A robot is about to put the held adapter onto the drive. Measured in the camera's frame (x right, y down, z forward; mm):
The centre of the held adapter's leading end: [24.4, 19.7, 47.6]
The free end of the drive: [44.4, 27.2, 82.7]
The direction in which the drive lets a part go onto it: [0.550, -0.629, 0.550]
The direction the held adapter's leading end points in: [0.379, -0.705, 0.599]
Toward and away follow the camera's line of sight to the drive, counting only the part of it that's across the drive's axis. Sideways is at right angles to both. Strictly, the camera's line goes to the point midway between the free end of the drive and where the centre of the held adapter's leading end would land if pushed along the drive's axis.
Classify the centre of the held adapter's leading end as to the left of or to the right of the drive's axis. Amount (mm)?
right, 0.1 mm

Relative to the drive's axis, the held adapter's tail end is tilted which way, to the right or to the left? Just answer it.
right

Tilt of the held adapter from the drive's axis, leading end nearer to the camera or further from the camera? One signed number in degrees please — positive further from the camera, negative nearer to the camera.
-3

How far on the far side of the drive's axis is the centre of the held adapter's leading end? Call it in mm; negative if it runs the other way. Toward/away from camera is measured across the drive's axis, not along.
-32.2
